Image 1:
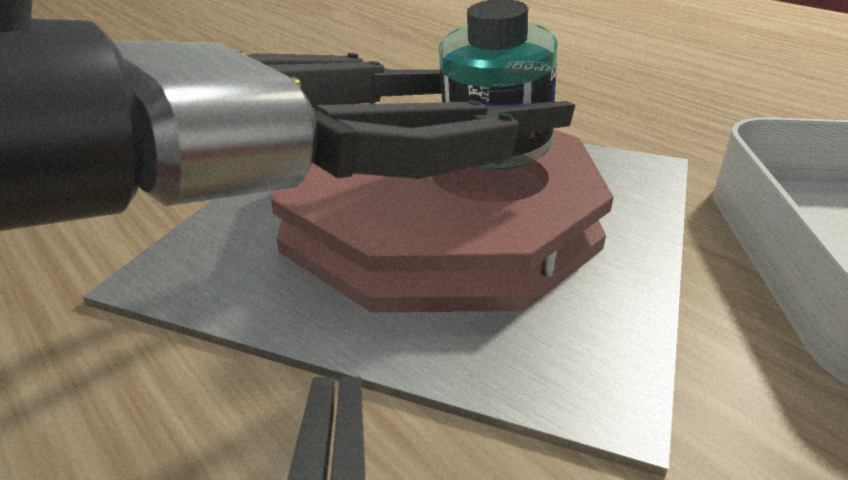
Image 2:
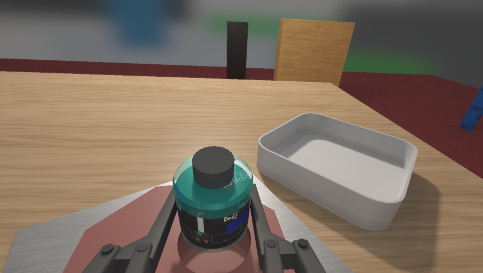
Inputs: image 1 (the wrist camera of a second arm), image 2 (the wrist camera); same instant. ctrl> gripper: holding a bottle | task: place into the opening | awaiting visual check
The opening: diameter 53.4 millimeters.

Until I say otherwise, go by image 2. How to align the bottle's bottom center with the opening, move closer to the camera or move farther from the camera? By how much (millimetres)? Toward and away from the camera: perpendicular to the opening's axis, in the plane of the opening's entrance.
closer, 4 mm

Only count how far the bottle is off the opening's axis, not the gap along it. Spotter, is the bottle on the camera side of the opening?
No

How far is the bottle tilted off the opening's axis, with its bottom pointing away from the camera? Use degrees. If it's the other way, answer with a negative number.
7

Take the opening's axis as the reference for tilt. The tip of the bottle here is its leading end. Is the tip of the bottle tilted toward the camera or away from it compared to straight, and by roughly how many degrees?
Away from the camera, 7°

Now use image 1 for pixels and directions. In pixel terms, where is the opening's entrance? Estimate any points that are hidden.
(489, 173)

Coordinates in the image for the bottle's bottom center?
(498, 144)

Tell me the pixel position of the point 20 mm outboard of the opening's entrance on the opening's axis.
(492, 132)

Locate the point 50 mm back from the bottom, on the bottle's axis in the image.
(497, 33)

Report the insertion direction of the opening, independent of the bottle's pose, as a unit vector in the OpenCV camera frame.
[-0.01, 0.84, 0.55]

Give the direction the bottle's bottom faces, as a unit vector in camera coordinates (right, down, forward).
[0.08, 0.79, 0.61]

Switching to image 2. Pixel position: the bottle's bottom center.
(214, 221)

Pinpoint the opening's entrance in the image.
(215, 238)

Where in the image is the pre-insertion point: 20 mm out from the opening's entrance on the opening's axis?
(214, 219)

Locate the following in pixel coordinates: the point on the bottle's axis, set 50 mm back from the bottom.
(213, 171)

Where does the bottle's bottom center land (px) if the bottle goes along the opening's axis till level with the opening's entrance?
(215, 233)

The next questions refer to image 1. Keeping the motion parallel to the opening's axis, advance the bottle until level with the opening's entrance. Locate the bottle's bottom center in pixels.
(495, 170)

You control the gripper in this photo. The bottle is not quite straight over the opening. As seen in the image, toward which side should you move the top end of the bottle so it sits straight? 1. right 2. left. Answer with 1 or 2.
1

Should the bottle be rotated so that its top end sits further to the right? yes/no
yes
